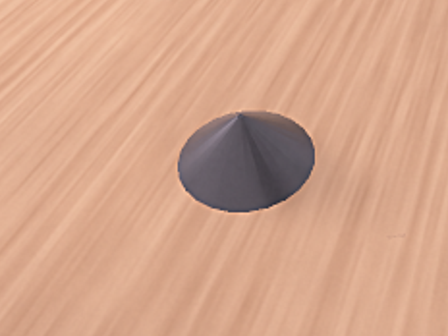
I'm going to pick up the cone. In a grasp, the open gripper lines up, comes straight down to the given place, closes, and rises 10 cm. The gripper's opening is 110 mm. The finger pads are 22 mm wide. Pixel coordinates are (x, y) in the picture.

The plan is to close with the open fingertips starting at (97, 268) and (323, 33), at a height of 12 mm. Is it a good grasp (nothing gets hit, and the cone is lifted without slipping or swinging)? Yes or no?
No
